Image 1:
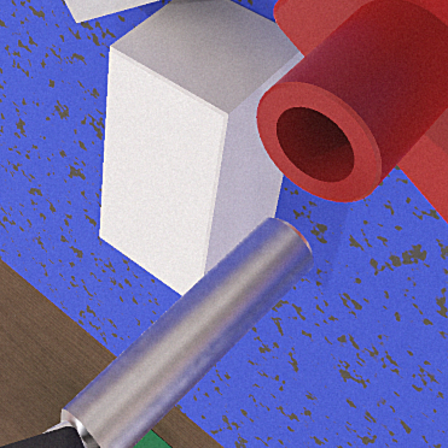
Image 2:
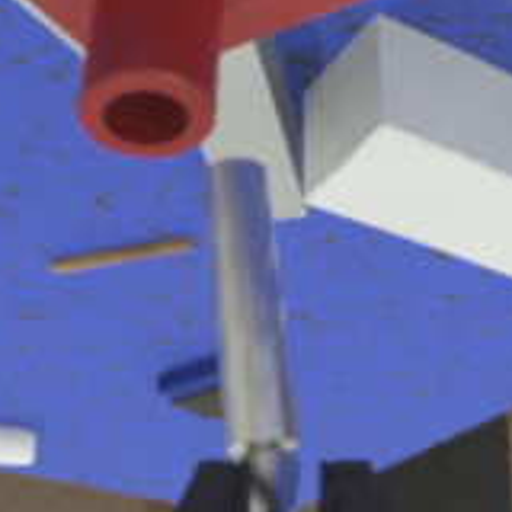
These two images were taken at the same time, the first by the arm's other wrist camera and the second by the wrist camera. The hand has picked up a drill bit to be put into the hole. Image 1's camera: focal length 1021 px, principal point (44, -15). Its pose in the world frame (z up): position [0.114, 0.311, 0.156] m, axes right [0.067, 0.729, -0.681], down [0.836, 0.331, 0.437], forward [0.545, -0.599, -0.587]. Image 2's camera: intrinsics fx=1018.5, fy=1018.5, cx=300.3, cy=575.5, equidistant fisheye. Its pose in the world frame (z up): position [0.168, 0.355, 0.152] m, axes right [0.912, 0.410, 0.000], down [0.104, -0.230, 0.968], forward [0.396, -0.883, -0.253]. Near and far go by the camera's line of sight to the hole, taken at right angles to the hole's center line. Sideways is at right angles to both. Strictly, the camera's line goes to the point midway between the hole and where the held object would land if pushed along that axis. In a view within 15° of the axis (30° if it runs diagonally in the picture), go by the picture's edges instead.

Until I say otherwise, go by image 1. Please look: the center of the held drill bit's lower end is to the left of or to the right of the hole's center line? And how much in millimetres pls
Right, 4.9 mm
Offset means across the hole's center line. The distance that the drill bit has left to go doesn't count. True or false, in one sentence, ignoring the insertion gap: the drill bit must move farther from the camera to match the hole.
False, it must not move farther from the camera.
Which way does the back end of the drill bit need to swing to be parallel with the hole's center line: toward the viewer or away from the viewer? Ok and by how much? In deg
Toward, 13°
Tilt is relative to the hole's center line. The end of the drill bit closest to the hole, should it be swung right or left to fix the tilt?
It should be swung left.
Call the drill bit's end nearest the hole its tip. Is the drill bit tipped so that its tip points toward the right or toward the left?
Its tip points toward the right.
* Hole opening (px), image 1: (314, 144)
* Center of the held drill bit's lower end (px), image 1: (291, 239)
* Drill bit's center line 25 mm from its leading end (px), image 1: (122, 403)
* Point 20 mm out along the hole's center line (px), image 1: (200, 258)
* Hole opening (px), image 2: (145, 118)
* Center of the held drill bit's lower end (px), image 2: (233, 168)
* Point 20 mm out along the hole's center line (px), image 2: (130, 279)
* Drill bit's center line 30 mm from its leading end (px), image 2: (263, 449)
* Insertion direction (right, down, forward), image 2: [0.00, -0.97, 0.25]
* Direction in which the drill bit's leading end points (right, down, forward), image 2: [-0.11, -0.99, 0.06]
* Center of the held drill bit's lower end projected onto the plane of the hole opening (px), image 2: (235, 134)
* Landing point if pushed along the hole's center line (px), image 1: (315, 214)
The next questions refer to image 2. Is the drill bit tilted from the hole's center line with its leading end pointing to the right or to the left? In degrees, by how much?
Left, 8°
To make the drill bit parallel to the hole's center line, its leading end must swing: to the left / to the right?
Right
